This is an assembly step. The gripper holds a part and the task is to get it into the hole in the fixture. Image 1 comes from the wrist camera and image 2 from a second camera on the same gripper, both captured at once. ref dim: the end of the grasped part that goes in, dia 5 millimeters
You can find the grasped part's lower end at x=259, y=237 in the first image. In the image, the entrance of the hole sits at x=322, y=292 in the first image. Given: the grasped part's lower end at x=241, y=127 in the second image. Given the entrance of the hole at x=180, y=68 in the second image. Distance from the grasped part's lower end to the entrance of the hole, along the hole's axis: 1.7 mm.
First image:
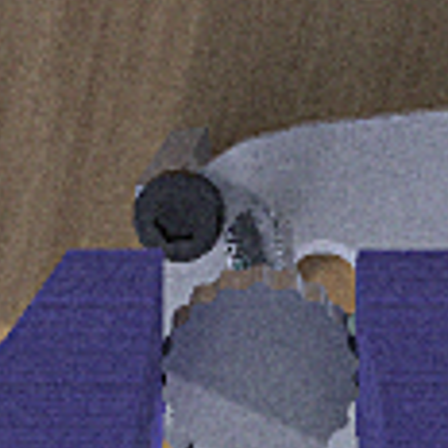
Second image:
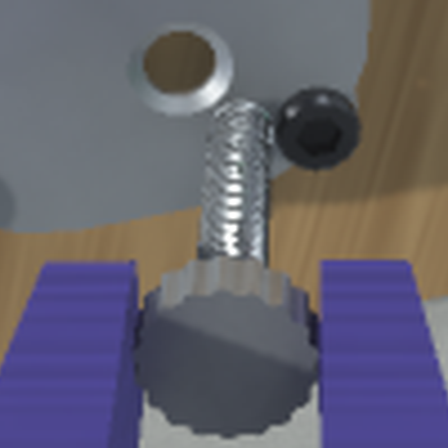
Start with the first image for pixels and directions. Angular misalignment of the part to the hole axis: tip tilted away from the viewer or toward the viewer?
away

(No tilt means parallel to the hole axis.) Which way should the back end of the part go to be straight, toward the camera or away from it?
Away from the camera, by 3.0°.

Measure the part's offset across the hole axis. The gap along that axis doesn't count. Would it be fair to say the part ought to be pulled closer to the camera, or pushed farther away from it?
pushed

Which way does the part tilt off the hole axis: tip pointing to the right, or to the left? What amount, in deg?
left, 6.6°

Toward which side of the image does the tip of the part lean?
Left
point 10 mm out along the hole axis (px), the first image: x=307, y=337
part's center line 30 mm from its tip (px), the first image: x=259, y=377
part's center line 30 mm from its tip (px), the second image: x=225, y=365
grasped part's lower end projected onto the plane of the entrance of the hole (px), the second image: x=239, y=116
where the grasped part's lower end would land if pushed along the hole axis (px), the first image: x=262, y=230

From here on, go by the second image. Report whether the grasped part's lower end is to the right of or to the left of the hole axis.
right
